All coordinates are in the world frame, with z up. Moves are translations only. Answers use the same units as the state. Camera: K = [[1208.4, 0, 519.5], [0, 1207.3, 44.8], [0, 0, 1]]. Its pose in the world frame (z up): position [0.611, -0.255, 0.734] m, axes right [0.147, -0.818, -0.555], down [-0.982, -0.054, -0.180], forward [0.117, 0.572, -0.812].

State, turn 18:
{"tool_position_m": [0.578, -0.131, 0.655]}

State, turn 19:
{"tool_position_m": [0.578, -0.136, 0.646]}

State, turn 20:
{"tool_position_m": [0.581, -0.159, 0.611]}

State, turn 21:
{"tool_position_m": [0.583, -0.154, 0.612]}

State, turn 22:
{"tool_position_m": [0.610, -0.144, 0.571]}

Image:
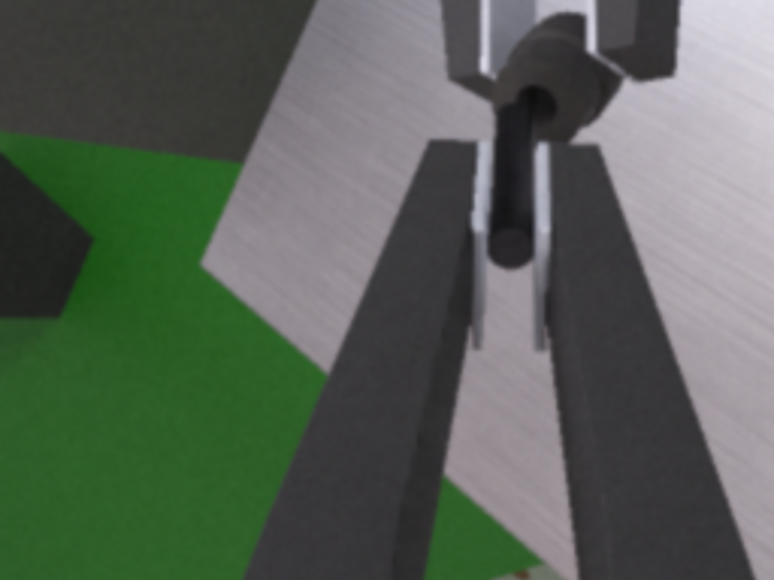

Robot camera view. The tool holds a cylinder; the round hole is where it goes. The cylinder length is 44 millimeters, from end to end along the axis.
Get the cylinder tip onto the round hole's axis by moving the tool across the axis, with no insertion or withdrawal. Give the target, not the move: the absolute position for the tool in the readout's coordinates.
[0.609, -0.145, 0.570]
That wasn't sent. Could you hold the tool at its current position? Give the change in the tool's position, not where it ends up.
[0.000, 0.000, 0.000]
